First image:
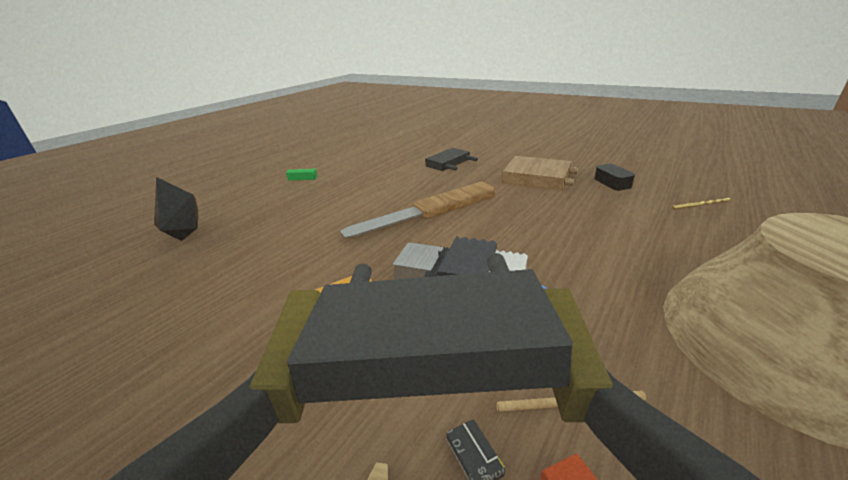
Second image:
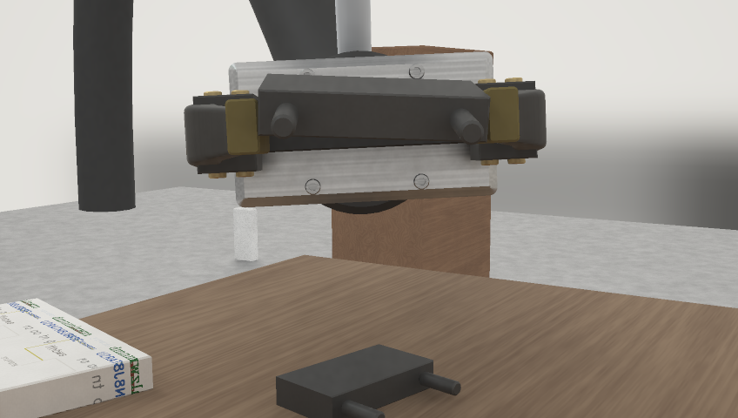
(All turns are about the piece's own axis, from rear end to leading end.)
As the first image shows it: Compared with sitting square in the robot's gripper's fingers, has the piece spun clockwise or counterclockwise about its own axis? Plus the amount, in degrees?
counterclockwise, 4.5 deg

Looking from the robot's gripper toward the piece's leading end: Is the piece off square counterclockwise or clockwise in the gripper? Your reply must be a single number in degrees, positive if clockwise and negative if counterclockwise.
-4.5

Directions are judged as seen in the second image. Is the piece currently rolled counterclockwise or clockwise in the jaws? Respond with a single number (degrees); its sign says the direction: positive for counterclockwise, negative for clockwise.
-4.5
